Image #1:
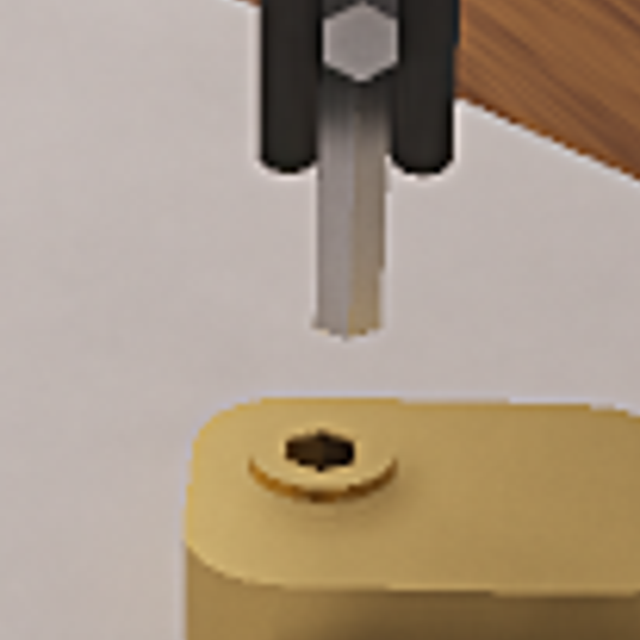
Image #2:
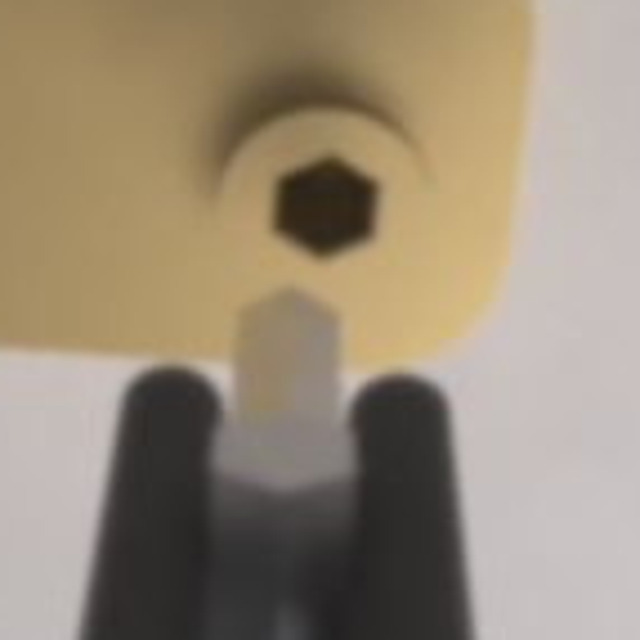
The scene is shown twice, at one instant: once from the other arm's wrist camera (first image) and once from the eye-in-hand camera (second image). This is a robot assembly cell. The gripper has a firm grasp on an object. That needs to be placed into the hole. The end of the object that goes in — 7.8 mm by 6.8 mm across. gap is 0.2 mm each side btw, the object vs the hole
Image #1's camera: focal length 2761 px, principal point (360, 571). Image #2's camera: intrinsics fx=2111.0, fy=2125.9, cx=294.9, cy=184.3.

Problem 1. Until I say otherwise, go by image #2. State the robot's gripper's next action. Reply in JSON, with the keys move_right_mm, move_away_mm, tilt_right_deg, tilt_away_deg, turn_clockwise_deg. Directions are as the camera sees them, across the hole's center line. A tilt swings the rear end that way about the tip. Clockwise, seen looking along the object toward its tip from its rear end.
{"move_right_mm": 2.5, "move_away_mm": -2.4, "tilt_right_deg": 0, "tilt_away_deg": 3, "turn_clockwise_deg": 2}
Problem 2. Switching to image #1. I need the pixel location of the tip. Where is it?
(347, 322)
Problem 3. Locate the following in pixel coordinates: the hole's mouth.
(322, 450)
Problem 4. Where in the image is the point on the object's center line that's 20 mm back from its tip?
(353, 146)
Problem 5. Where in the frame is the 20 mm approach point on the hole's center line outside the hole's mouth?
(325, 278)
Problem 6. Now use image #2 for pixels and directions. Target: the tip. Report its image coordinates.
(288, 333)
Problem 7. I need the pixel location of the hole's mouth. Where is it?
(324, 208)
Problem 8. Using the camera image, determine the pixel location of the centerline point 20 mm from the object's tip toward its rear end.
(282, 493)
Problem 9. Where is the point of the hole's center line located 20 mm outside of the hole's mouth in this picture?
(325, 351)
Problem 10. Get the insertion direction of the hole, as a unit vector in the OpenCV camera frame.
[0.01, -0.44, 0.90]
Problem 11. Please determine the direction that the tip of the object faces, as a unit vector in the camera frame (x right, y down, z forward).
[0.01, -0.40, 0.92]
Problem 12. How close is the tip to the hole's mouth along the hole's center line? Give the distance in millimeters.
14 mm
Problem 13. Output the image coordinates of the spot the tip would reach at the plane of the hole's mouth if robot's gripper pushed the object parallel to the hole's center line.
(290, 237)
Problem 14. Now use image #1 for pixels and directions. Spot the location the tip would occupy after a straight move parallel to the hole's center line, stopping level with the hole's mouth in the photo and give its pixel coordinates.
(345, 438)
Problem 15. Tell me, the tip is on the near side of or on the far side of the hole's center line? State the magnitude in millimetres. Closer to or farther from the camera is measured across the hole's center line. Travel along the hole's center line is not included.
3 mm to the far side
